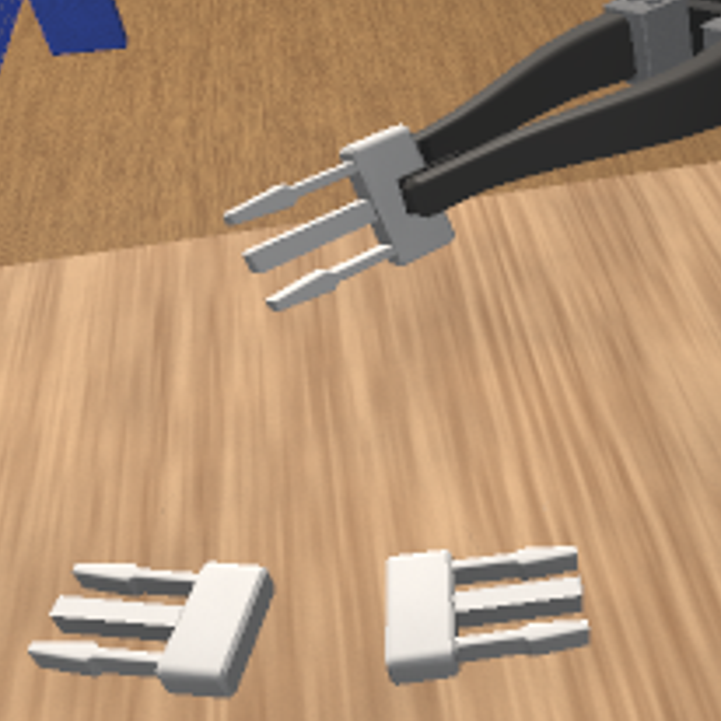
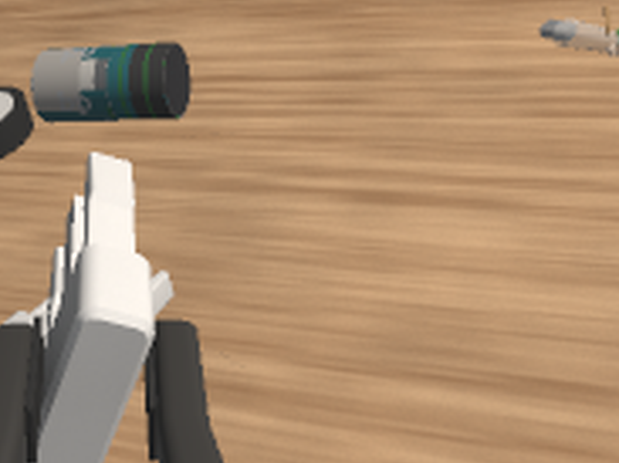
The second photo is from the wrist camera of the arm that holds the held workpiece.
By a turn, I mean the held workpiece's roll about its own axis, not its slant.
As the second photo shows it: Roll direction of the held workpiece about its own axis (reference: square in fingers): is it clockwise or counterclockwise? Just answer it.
Clockwise
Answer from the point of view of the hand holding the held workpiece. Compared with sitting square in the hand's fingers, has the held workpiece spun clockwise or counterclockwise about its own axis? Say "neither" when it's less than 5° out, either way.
Clockwise
